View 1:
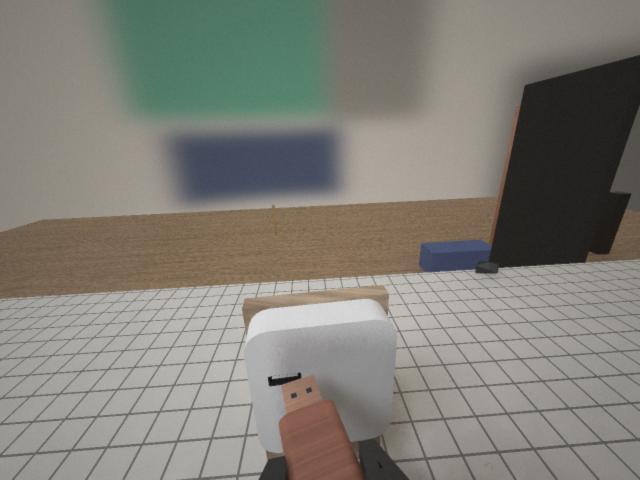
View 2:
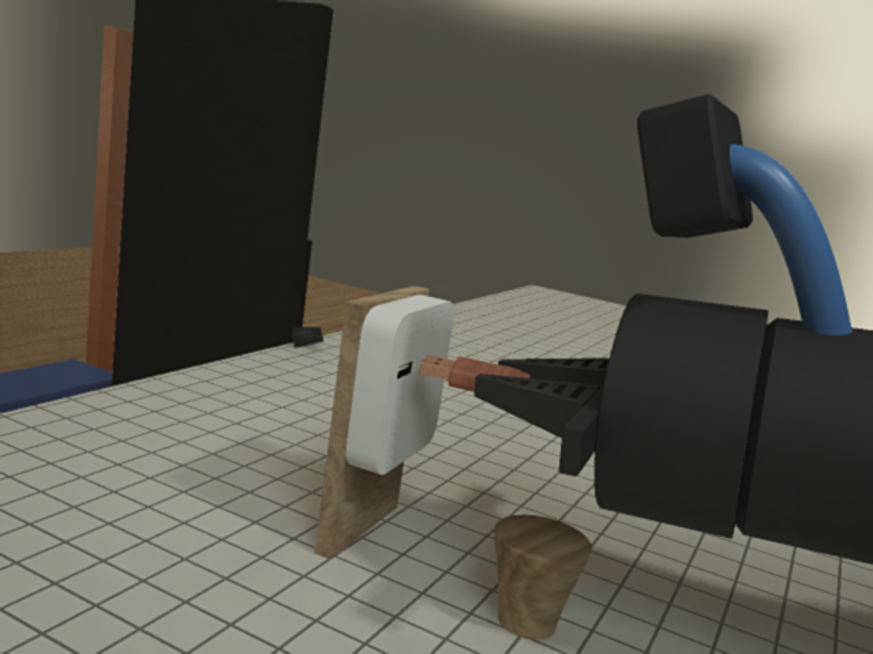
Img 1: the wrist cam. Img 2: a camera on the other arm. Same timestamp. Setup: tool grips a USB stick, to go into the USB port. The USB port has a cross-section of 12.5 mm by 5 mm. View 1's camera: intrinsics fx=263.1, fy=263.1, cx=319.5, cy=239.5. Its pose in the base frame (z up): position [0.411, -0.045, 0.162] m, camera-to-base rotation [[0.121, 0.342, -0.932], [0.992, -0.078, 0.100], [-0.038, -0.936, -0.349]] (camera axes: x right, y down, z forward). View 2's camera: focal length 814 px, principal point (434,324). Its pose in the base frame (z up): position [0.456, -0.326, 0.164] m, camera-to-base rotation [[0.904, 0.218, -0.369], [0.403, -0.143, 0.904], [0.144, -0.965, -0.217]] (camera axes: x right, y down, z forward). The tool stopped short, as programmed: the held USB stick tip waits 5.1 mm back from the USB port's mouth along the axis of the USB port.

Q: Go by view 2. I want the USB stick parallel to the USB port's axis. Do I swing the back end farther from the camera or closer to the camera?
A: Closer
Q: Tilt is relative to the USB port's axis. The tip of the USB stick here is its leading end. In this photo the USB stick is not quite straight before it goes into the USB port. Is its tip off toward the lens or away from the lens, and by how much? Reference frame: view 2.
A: Toward the lens, 11.5°
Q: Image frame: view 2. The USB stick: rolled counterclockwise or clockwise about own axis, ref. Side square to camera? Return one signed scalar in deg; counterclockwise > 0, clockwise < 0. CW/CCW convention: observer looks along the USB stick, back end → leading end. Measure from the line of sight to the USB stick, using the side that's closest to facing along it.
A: 18.4
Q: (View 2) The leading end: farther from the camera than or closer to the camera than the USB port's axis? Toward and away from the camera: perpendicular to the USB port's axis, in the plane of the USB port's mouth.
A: Farther
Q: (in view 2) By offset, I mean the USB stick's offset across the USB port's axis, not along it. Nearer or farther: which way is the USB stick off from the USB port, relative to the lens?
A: Farther
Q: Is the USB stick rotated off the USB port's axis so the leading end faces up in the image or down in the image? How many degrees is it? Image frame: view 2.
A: Down, 1.9 degrees
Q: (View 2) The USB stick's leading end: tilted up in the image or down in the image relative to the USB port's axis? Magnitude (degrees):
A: Down, 1.9 degrees
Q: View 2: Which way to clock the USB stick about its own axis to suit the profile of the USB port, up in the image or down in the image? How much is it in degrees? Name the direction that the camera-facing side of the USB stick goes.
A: Up, 2.3 degrees
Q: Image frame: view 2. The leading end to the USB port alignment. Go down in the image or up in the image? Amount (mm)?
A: Down, 4.2 mm
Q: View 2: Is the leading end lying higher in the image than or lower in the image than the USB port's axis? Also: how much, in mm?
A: Higher, 4.2 mm
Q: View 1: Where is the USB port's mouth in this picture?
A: (285,379)
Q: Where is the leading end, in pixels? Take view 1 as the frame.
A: (298,383)
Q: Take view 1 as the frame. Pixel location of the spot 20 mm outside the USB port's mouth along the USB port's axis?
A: (284,433)
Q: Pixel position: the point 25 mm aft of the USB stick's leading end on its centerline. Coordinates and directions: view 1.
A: (320,458)
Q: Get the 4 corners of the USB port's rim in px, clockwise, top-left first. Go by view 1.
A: (267,376), (301,372), (301,382), (268,386)
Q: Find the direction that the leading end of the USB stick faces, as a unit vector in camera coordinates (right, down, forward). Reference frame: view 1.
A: [-0.32, -0.34, 0.88]
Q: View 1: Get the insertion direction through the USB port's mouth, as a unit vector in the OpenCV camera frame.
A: [-0.12, -0.34, 0.93]
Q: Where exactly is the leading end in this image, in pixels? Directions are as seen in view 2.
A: (423,363)
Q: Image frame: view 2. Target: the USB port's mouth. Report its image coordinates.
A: (404,370)
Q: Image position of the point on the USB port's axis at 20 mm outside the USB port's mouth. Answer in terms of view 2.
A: (452,383)
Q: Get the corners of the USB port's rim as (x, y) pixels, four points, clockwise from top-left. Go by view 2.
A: (398,367), (412,360), (410,373), (396,379)
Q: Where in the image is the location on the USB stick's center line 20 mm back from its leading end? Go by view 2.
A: (473,375)
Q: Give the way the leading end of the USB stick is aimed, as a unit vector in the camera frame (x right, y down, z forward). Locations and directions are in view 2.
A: [-0.96, -0.21, 0.17]
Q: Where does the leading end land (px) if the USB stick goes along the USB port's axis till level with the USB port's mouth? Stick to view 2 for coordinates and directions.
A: (411,360)
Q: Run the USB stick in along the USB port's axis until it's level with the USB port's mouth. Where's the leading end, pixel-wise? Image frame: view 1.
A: (297,372)
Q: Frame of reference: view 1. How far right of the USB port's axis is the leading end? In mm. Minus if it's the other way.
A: 4.7
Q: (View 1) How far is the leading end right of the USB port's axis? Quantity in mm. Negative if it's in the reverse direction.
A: 4.7
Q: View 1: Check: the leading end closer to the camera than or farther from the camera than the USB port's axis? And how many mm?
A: Closer, 3.2 mm
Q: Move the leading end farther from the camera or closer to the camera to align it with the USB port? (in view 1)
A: Farther
